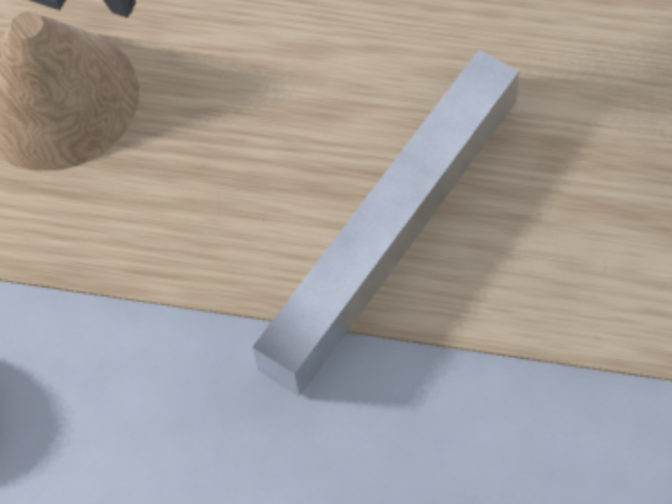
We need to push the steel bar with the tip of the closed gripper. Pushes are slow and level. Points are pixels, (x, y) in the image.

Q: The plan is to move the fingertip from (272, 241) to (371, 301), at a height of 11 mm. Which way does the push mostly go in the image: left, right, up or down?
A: right

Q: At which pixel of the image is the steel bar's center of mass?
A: (392, 216)

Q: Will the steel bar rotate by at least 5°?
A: Yes.
